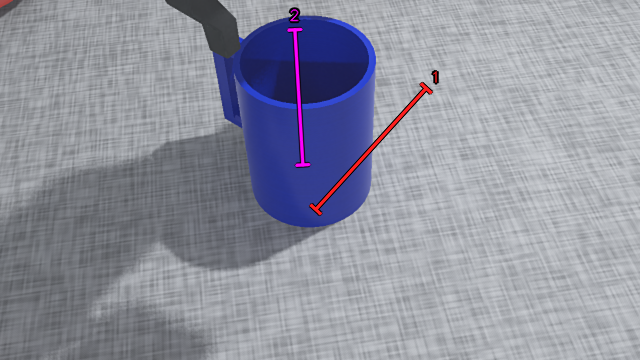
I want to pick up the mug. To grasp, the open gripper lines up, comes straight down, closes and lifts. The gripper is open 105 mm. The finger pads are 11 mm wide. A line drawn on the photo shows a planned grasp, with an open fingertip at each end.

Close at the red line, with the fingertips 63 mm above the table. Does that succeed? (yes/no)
no
